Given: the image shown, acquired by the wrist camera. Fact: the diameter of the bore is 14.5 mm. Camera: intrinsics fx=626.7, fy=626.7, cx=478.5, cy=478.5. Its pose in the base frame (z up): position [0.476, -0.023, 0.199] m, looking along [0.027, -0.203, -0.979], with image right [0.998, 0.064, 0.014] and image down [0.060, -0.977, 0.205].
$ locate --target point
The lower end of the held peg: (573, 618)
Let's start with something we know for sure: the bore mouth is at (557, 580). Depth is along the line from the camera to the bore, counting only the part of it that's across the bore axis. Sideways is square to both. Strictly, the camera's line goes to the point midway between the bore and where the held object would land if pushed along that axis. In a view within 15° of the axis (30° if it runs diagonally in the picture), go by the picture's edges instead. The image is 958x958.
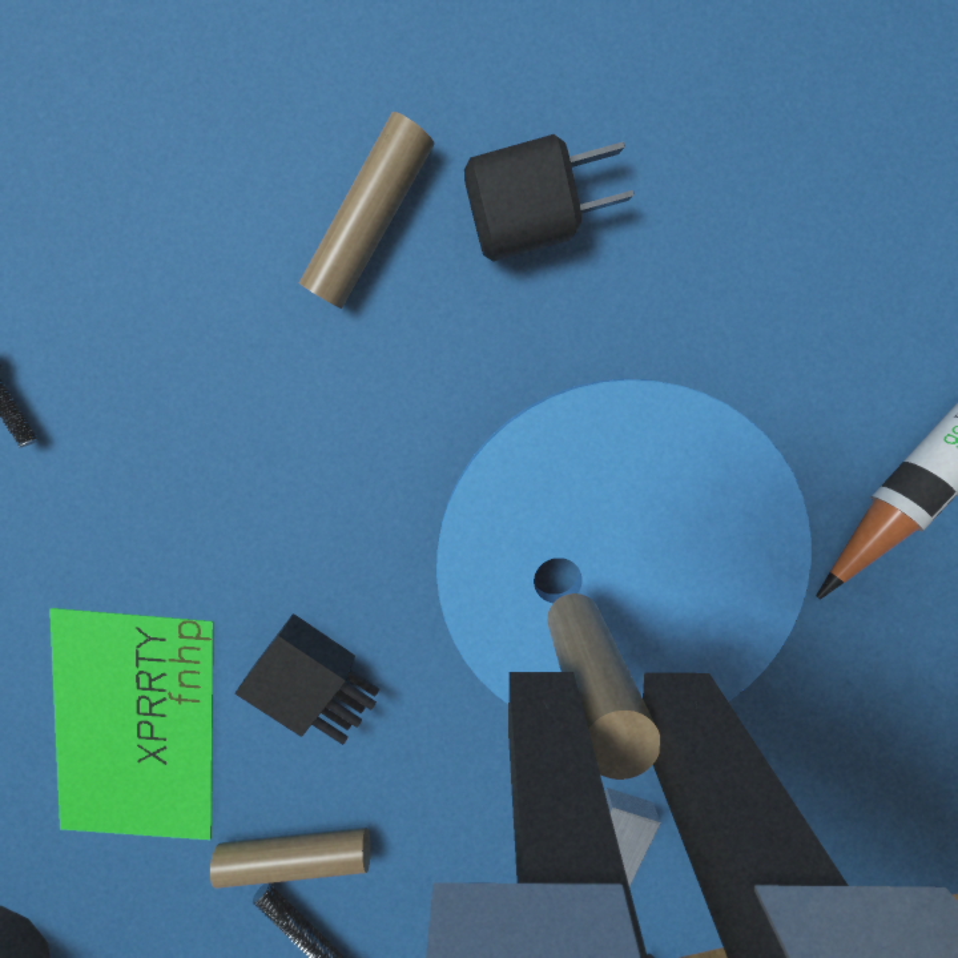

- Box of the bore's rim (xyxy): [533, 557, 582, 603]
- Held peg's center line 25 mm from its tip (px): (591, 666)
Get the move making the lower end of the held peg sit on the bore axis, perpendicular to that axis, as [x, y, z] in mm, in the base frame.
[-1.0, 1.3, 0.0]
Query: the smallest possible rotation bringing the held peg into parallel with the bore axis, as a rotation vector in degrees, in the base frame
[0, 0, 0]
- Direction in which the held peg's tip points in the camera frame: [-0.01, -0.21, 0.98]
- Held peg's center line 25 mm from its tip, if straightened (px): (591, 665)
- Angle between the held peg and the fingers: 2°
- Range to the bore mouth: 19.1 cm
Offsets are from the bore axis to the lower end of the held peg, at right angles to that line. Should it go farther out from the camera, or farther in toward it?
Farther in toward the camera, 2 mm.
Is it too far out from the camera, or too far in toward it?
Too far out from the camera, 2 mm.
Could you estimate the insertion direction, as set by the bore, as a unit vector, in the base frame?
[0.00, 0.00, -1.00]
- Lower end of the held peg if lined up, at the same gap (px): (570, 613)
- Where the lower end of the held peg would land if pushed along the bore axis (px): (560, 585)
